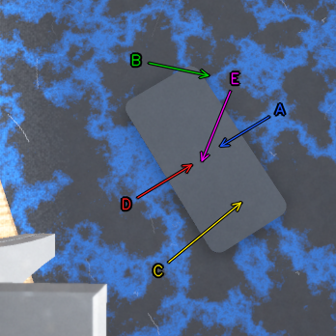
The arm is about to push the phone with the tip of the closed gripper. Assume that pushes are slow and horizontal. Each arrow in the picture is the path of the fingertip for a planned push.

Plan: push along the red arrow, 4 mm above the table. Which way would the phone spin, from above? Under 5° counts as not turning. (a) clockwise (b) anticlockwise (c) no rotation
c
